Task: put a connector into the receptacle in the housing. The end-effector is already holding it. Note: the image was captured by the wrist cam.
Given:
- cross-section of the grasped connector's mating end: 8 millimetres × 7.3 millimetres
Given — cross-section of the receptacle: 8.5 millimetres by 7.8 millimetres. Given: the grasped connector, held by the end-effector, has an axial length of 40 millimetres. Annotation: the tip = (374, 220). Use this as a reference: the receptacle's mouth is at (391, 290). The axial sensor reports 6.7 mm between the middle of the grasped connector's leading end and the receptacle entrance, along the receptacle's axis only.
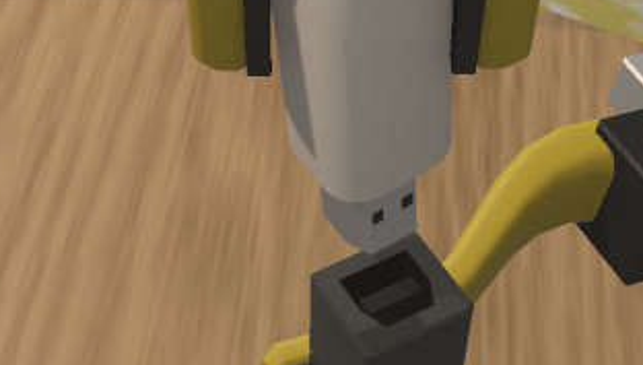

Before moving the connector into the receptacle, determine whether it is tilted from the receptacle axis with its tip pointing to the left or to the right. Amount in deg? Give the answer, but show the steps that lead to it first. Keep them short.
Tip at (374, 220)
20 mm back along its center line: (366, 84)
If it were straight, that would be at (383, 77)
The difference has a component of 17.1 px to the left
At about 10.9 px/mm, that's 17.1 / 10.9 = 1.6 mm
Its tail end leans asin(1.6 / 20) = 5° that way, so its tip points to the right
Answer: 5 degrees right
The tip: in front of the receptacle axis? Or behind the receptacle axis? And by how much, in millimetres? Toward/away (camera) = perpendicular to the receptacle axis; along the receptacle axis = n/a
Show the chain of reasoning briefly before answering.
Tip at (374, 220), receptacle at (391, 290)
Gap along the axis ≈ 6.7 mm
Pushed straight in, it lands at (372, 261)
Its miss has a component of 26.9 px away from the viewer
Scale that way ≈ 7.39 px/mm
Offset = 26.9 / 7.39 = 3.6 mm
Answer: 3.6 mm behind
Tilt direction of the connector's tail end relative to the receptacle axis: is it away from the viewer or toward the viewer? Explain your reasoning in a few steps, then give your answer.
If it were straight, the connector would be seen about 41° from end-on
It's seen about 38° from end-on
Its tail end leans 41 - 38 = 3° toward the viewer, so its tip points away from the viewer
Answer: Toward
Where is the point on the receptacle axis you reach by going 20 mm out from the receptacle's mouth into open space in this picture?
(402, 159)
